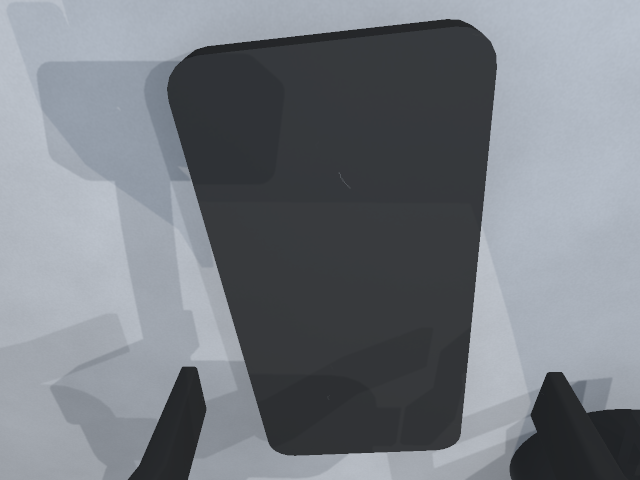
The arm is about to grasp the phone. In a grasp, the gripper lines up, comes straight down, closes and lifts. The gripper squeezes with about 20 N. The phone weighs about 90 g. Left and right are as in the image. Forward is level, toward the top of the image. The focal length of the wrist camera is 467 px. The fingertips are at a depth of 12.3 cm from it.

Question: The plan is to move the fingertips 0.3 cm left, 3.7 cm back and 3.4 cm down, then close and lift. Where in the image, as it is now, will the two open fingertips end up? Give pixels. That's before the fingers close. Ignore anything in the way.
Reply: (229, 377) and (469, 381)

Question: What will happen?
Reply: It's held firmly, and lifts cleanly.

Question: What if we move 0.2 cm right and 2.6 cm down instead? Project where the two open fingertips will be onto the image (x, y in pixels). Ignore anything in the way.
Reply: (228, 320) and (513, 323)

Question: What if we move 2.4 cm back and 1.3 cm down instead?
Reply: (222, 404) and (502, 409)

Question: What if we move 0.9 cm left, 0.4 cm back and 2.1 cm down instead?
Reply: (190, 340) and (479, 344)

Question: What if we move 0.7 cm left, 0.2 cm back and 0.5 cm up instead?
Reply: (173, 410) and (517, 416)

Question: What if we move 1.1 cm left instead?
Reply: (162, 388) and (496, 394)

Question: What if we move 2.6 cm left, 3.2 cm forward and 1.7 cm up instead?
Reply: (29, 352) and (478, 358)

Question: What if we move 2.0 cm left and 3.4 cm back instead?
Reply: (152, 459) and (440, 465)
